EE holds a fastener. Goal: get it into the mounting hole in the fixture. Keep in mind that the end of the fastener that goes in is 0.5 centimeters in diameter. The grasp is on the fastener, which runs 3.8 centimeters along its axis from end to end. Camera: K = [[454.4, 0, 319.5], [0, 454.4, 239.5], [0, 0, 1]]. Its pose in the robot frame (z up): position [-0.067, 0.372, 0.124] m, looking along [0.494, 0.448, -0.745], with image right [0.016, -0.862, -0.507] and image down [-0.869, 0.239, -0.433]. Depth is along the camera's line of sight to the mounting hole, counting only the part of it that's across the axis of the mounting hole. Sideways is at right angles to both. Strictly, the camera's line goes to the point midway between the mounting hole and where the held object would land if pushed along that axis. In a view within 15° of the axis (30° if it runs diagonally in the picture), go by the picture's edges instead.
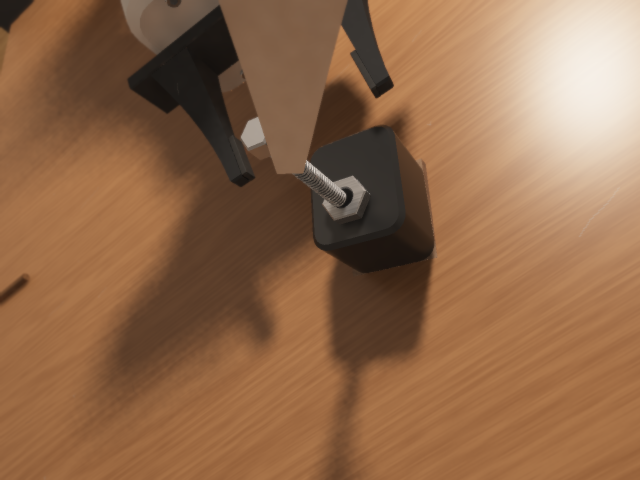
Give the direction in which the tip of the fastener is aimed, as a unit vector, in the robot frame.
[0.14, 0.00, -0.99]

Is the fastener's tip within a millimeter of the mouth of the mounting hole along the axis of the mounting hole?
Yes

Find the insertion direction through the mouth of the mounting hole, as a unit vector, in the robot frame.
[0.14, 0.00, -0.99]
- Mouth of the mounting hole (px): (342, 197)

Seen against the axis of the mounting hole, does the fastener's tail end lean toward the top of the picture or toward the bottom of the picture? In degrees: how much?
0°
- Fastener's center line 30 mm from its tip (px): (276, 148)
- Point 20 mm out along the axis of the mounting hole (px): (304, 165)
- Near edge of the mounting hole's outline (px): (349, 202)
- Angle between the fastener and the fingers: 33°
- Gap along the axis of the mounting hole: 0.2 mm

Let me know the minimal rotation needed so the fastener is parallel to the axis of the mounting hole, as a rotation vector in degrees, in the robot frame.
[0, 0, 0]

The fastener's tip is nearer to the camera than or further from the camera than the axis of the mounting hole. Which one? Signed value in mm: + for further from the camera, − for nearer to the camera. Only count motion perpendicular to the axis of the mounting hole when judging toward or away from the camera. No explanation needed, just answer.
0.5
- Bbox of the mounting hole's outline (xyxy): [333, 187, 352, 207]
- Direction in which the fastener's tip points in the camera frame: [0.50, 0.31, 0.81]

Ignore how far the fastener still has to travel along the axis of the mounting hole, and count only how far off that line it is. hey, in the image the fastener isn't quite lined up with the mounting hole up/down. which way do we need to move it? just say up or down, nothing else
up

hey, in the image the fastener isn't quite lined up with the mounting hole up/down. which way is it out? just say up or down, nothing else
down
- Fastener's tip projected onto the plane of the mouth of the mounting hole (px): (339, 199)

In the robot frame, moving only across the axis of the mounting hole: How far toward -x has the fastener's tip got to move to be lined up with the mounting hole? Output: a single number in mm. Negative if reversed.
-0.3
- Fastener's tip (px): (339, 199)
